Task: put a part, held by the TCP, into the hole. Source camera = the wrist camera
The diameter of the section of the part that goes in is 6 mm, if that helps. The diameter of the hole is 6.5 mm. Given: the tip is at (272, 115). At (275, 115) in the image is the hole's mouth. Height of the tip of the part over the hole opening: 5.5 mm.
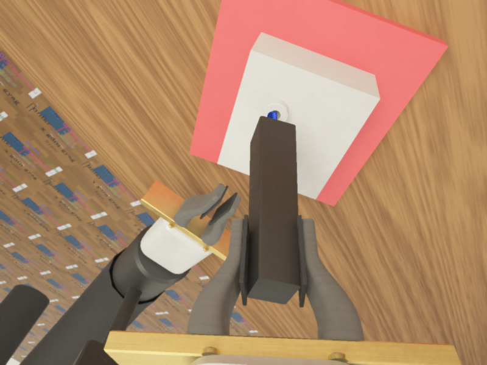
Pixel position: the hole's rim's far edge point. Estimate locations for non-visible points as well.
(273, 119)
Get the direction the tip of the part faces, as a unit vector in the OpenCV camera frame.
[0.07, -0.71, 0.70]
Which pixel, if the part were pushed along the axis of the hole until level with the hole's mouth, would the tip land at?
(273, 111)
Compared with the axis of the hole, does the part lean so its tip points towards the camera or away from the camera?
towards
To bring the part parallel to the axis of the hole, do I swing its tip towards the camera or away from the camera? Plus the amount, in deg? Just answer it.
away, 2.3°
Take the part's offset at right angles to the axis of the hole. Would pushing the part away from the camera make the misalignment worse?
No
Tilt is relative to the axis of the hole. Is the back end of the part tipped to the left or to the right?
right
